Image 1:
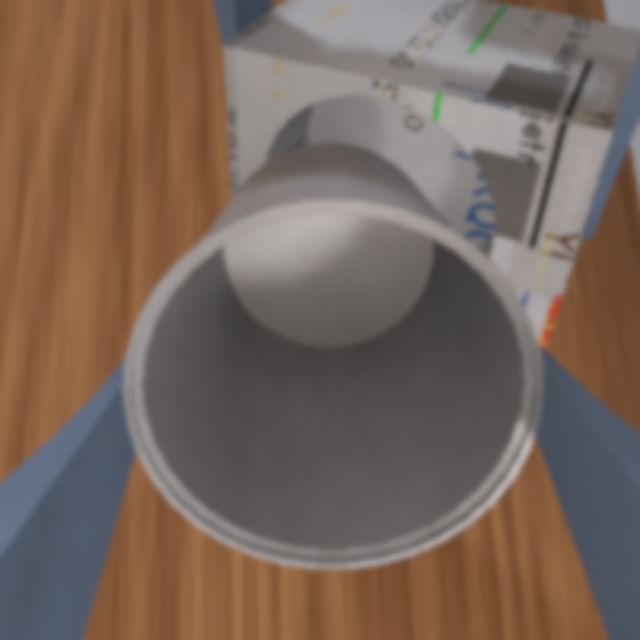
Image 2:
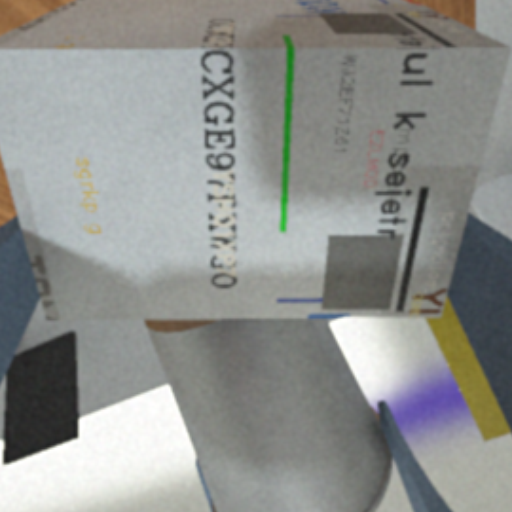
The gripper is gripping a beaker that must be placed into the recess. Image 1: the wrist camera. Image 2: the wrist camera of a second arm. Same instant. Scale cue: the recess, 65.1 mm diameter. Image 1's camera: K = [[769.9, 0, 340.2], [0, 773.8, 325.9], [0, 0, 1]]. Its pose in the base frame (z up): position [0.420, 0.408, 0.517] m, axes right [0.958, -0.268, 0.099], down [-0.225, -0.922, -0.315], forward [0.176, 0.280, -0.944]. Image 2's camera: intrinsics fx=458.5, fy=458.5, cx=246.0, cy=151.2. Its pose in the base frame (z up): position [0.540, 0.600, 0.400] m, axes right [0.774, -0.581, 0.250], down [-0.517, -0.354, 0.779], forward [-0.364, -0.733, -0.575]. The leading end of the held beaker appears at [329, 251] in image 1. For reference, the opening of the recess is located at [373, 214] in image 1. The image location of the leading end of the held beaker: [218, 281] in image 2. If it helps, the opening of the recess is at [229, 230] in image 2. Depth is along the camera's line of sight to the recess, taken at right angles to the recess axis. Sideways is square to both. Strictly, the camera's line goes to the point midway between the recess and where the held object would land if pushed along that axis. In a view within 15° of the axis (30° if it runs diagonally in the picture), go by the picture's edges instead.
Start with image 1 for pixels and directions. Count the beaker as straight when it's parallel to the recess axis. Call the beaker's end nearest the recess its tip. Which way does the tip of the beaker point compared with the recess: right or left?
Left

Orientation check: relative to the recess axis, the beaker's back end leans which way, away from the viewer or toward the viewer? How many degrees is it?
Toward, 26°

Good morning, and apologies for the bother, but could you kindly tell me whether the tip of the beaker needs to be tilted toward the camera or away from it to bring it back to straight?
Toward
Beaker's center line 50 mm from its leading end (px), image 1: [332, 339]
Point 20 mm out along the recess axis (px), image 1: [344, 255]
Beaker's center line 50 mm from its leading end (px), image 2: [274, 407]
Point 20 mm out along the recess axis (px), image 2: [230, 279]
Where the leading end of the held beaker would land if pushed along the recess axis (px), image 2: [216, 230]
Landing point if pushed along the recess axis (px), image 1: [359, 209]
